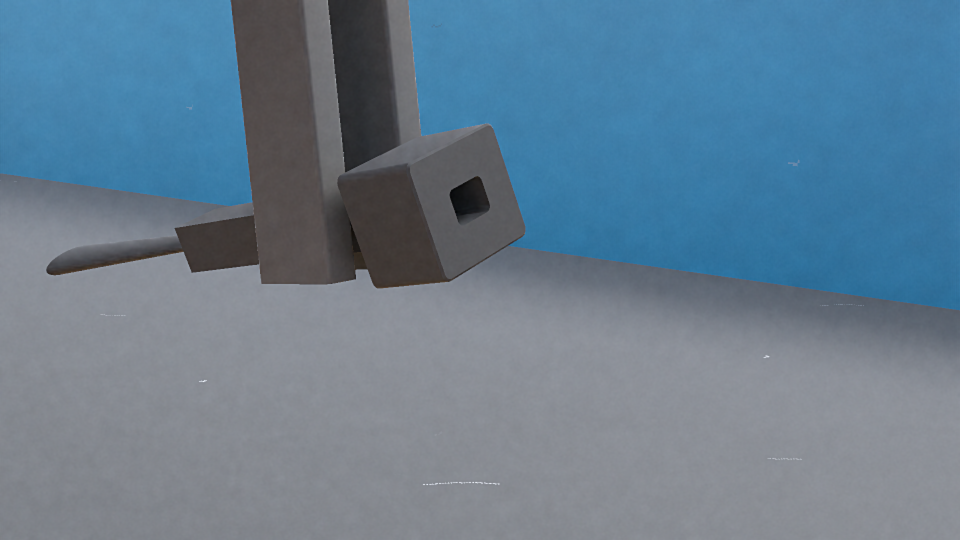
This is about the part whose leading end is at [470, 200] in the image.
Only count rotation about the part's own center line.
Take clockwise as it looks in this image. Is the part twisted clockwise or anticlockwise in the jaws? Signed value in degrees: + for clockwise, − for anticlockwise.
-15

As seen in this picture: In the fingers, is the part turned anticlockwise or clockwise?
anticlockwise
